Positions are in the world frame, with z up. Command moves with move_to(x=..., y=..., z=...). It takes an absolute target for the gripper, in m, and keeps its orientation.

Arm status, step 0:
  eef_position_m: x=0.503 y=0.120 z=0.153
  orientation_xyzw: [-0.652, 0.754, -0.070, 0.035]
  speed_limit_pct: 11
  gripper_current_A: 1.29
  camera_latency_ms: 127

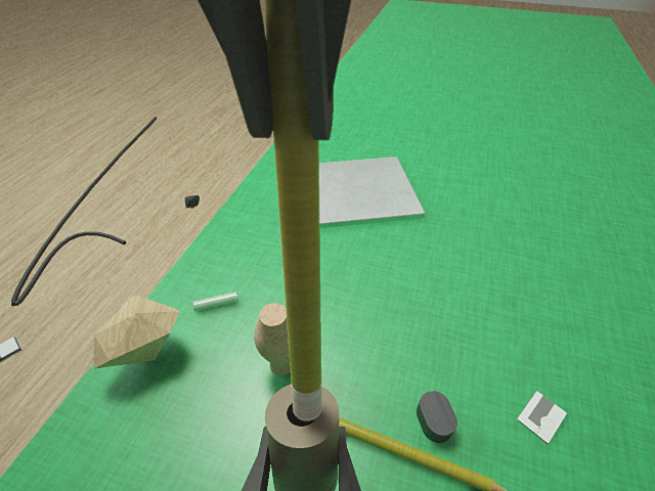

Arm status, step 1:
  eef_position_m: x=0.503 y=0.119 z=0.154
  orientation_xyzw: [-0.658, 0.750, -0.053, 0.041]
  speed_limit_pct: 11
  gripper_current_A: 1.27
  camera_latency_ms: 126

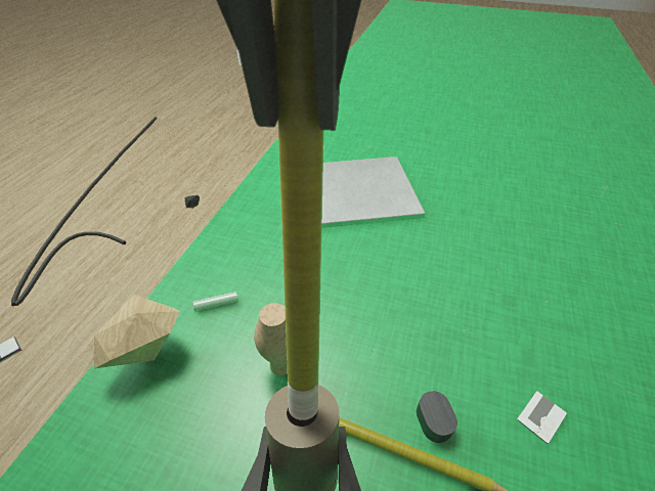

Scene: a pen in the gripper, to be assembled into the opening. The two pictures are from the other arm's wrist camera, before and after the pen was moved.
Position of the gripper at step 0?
x=0.503 y=0.120 z=0.153
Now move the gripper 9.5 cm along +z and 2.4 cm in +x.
move_to(x=0.527, y=0.119, z=0.249)
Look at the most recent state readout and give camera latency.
126 ms
